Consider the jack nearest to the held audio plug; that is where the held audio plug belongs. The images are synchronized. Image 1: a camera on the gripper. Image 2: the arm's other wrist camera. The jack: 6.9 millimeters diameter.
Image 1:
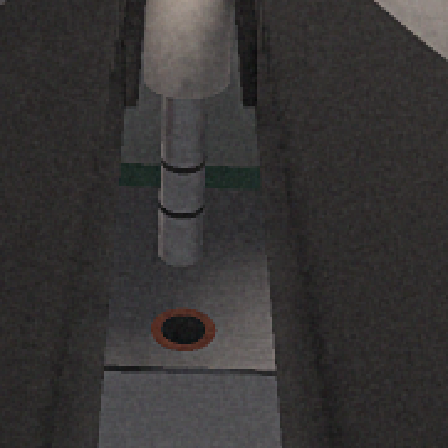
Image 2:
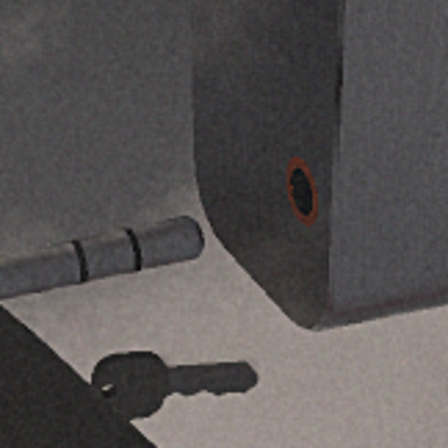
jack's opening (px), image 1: (183, 329)
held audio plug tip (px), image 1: (180, 258)
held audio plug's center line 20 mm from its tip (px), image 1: (184, 140)
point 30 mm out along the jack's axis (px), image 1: (189, 162)
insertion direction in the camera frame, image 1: [-0.03, 0.93, 0.38]
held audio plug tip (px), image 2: (197, 235)
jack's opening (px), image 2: (302, 191)
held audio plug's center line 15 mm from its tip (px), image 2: (90, 258)
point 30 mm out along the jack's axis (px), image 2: (89, 236)
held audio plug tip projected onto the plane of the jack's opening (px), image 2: (316, 210)
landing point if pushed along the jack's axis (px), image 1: (176, 348)
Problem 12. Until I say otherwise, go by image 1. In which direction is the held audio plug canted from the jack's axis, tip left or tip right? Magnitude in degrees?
0°
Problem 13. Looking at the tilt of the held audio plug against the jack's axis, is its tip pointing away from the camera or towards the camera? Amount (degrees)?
0°
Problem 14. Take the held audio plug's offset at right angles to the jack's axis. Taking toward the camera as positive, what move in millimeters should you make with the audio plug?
-4.3 mm
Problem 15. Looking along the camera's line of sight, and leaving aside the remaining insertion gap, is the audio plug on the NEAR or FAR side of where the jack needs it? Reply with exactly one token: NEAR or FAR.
NEAR
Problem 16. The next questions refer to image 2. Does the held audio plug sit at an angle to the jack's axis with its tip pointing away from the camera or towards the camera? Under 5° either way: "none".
none
